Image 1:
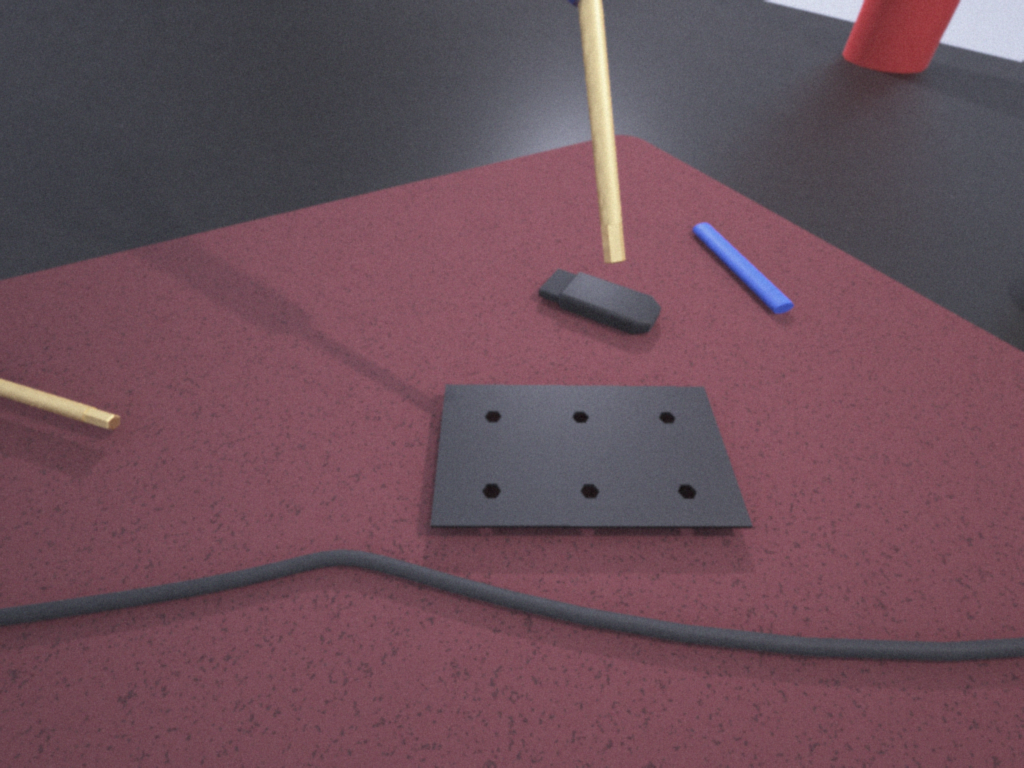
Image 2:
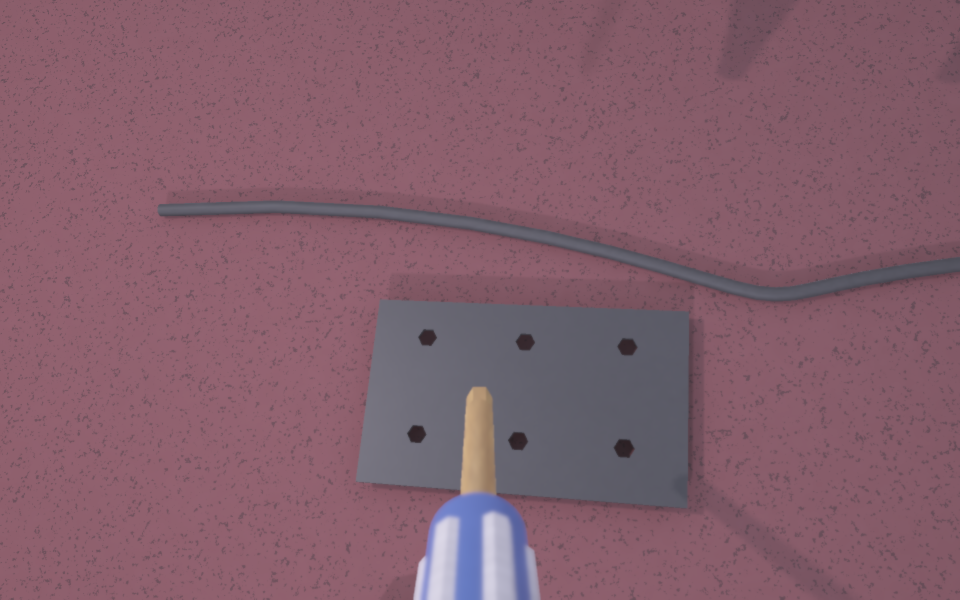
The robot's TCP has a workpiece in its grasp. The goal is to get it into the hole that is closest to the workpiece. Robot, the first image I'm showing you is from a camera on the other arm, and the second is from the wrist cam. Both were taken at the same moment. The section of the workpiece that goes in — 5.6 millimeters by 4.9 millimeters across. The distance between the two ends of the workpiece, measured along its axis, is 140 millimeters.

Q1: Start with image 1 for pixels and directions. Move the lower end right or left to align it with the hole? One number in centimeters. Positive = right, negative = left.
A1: -0.19
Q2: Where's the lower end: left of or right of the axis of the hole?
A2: Right
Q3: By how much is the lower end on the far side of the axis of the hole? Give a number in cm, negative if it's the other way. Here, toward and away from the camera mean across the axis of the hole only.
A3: +0.04
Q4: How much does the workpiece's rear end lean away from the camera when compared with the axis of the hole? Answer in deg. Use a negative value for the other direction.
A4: +26.6
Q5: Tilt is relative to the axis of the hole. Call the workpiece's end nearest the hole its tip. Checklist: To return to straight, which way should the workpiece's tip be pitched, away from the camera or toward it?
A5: The tip should be pitched 26.6° away from the camera.
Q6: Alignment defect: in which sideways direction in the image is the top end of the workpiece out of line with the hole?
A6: Left
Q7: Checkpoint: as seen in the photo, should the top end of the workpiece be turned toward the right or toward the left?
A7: right
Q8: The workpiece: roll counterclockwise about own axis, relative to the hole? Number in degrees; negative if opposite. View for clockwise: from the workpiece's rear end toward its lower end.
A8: +2.1
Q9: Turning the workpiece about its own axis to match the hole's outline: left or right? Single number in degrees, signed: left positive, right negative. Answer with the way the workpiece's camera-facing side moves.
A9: +2.1
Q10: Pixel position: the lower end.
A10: (615, 262)
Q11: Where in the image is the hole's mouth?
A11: (580, 417)
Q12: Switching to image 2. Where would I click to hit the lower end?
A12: (479, 396)
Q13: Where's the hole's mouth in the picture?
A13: (518, 440)
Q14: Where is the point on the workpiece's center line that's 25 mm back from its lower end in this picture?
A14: (479, 438)
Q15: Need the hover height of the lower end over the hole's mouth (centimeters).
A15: 6.48
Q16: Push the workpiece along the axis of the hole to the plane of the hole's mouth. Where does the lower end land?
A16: (511, 440)
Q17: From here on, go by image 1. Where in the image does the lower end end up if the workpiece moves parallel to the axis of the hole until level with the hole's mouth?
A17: (585, 417)
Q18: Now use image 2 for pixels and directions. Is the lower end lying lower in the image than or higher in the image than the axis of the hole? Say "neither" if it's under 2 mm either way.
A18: neither
